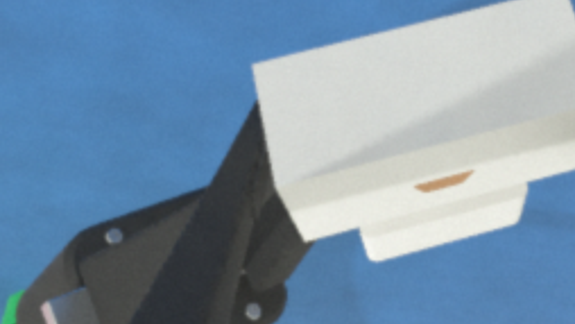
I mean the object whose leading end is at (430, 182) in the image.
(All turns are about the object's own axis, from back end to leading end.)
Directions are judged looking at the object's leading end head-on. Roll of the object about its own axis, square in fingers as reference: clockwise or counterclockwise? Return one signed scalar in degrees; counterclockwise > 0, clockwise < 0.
-15
